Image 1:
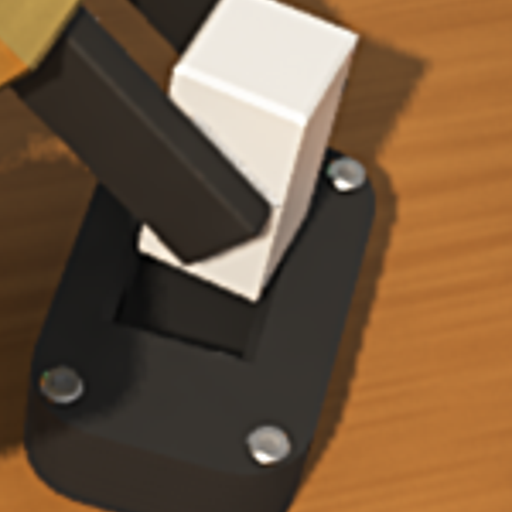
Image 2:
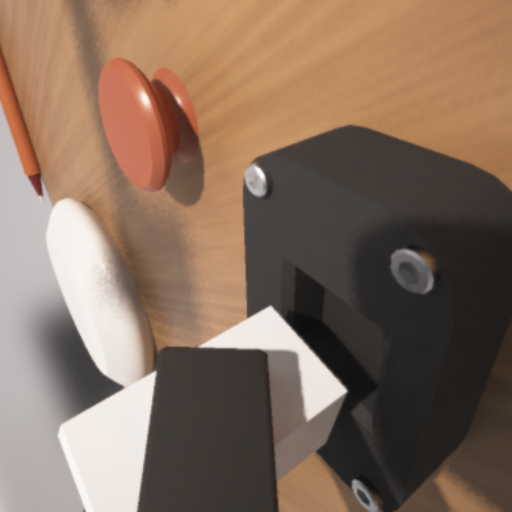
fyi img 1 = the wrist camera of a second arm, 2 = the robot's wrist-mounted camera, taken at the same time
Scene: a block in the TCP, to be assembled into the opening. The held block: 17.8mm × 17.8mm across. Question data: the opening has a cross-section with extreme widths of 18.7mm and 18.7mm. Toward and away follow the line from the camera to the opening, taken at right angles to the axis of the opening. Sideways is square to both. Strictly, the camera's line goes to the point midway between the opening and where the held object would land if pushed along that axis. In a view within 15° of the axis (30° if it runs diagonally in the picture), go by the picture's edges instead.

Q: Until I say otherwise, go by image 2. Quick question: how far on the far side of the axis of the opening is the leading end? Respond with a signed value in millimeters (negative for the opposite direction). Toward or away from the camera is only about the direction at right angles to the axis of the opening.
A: 6.8
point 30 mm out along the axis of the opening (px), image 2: (163,451)
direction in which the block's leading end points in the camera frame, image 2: [0.83, -0.33, 0.45]
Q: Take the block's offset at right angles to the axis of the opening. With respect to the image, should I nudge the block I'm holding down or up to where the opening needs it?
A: up
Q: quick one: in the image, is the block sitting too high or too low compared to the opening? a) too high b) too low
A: b
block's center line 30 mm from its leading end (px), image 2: (141,481)
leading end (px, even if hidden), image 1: (222,234)
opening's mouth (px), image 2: (325,342)
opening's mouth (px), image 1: (195,281)
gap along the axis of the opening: 3.3 mm
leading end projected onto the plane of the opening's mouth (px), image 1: (219,249)
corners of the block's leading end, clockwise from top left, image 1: (193,174), (297,219), (252,298), (145,250)
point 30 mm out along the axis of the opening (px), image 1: (223,141)
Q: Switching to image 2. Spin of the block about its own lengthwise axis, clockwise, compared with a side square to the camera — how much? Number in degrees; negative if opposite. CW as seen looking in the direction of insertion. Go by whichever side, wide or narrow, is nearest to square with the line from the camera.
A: -19
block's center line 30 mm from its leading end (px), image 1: (258,89)
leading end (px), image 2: (301,372)
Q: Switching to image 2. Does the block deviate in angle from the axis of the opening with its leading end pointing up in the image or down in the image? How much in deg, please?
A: 0°
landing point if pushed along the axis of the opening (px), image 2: (315,362)
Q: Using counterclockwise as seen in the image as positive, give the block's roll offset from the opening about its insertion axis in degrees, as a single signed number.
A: -10
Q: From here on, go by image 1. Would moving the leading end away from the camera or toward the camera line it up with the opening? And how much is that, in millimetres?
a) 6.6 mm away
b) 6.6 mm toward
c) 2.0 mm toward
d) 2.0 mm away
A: b
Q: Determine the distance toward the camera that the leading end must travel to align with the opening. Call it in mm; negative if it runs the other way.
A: 6.6
